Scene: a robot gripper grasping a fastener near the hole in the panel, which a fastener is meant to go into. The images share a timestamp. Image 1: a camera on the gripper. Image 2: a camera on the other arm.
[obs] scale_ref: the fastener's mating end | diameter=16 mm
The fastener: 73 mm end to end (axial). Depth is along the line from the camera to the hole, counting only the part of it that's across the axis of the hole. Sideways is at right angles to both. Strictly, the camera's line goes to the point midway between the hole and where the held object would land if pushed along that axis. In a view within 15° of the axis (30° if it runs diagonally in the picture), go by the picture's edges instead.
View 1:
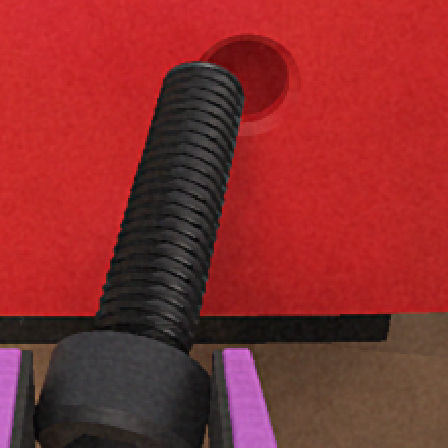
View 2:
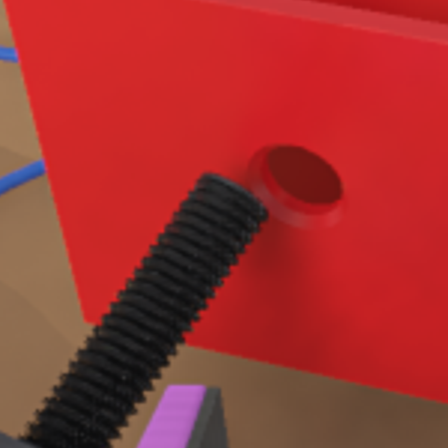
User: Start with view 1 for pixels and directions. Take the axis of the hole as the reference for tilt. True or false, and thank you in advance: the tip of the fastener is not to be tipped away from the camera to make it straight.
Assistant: False

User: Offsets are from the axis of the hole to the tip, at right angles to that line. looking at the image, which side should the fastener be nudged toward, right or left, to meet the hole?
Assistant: right

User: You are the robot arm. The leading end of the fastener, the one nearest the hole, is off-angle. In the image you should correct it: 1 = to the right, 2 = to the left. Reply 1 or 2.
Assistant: 2

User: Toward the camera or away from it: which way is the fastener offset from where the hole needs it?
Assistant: Toward
